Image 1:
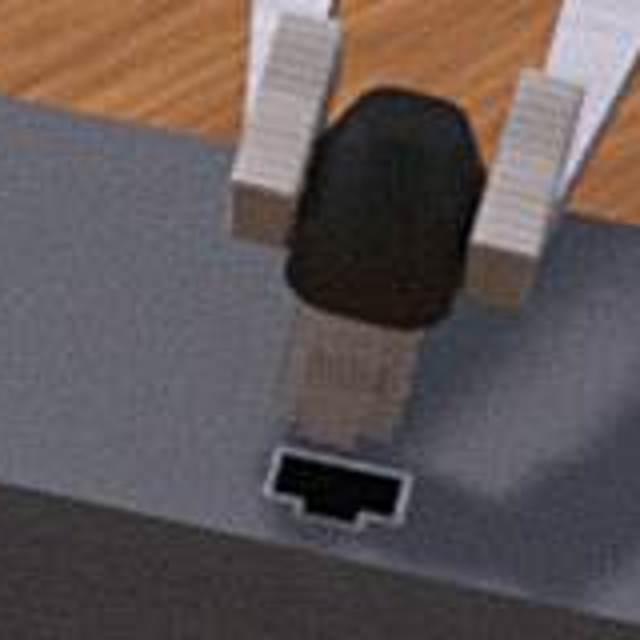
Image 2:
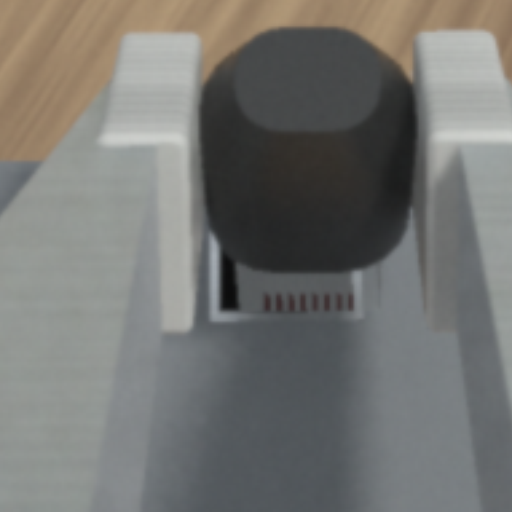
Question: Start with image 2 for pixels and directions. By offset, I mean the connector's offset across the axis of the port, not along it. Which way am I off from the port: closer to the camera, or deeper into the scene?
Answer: Closer to the camera.
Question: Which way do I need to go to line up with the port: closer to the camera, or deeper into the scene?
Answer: Deeper into the scene.
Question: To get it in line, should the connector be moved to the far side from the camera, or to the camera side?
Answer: To the far side from the camera, 2.5 mm.
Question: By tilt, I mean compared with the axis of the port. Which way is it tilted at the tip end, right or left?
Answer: right
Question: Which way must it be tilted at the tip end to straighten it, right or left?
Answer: left
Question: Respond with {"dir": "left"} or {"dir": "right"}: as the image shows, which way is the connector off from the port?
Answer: {"dir": "right"}
